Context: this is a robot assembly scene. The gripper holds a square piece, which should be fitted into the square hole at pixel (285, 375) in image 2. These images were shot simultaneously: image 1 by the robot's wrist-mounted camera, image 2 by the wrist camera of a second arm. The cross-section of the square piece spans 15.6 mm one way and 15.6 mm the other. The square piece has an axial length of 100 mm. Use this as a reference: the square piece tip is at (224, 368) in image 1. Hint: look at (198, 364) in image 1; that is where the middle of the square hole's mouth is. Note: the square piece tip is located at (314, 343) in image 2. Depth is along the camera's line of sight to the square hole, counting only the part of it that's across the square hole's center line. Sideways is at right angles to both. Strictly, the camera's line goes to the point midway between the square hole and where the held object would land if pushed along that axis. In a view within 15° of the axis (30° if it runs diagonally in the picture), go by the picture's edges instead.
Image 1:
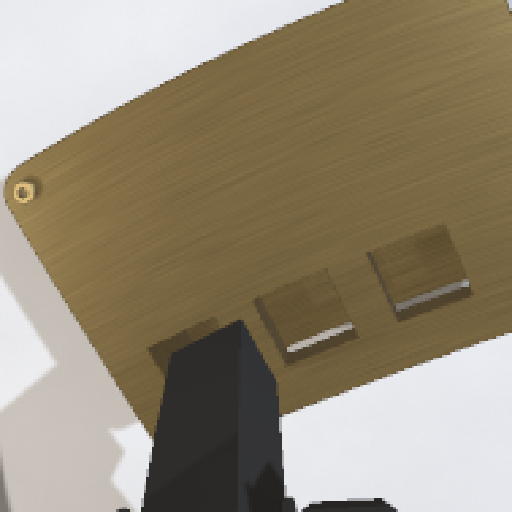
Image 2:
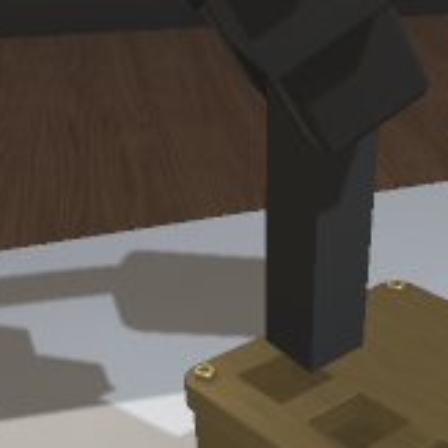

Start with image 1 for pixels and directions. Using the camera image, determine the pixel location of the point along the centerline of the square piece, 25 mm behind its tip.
(221, 426)

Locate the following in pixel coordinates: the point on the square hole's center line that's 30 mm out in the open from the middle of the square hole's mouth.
(170, 434)

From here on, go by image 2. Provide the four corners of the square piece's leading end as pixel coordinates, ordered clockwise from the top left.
(265, 340), (317, 314), (362, 345), (311, 373)

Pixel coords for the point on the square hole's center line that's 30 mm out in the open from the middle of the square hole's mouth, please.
(280, 262)

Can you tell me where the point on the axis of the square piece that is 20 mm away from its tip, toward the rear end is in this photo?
(317, 268)

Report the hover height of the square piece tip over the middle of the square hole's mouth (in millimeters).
12.5

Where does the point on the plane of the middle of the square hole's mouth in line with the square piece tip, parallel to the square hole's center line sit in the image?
(315, 389)

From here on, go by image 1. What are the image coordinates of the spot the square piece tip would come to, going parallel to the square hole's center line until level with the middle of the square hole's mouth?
(233, 342)

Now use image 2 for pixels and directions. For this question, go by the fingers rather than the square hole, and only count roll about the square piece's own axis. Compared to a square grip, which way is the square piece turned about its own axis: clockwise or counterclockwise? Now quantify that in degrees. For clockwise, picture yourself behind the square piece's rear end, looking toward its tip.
20.9° counterclockwise

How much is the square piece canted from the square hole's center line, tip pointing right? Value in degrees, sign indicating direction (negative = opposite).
-3.0

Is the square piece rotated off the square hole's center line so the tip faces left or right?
left

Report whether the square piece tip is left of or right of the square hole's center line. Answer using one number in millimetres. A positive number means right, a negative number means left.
6.9

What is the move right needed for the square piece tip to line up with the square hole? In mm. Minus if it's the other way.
-6.9

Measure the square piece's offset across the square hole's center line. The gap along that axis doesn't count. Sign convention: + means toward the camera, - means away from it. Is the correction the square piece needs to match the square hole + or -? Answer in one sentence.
The correction is -.

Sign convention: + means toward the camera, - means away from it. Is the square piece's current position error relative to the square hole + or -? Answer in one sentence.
The error is +.

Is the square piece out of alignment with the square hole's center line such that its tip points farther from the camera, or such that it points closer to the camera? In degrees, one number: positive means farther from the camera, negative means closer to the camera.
6.6

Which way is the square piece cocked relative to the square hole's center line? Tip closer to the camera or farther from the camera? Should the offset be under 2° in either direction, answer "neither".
farther
